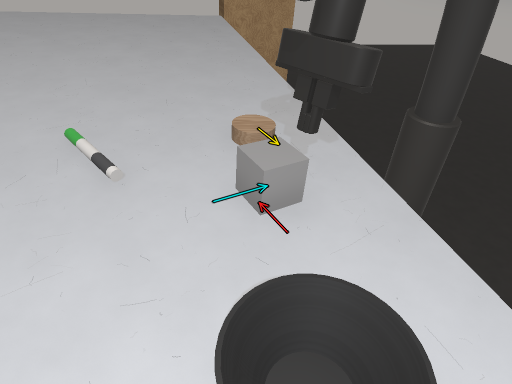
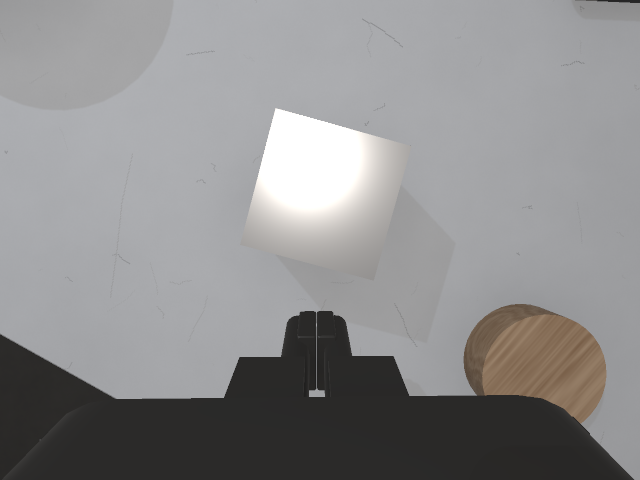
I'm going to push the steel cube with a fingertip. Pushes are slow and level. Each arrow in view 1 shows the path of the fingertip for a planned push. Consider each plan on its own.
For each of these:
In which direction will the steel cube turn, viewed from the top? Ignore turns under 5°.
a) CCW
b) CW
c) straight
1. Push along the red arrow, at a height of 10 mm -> b
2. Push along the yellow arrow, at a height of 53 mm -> b
